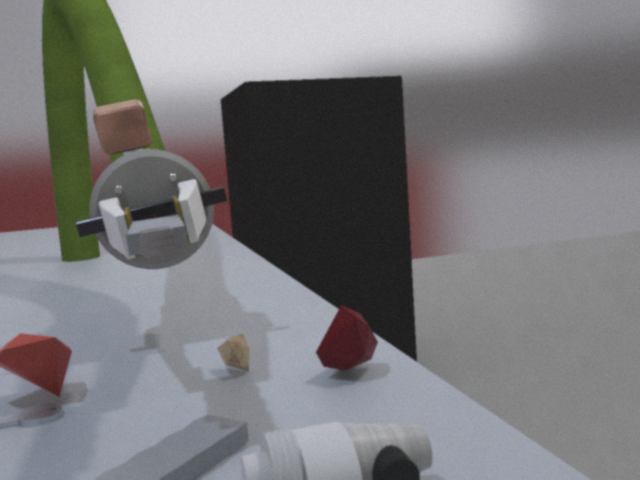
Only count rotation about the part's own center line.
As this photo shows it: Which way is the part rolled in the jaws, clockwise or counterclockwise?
Clockwise

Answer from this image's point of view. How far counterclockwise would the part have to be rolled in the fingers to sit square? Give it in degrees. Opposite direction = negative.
+5.3

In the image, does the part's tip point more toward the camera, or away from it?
Toward

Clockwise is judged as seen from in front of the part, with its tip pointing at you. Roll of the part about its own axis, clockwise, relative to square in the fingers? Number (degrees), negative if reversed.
+5.3
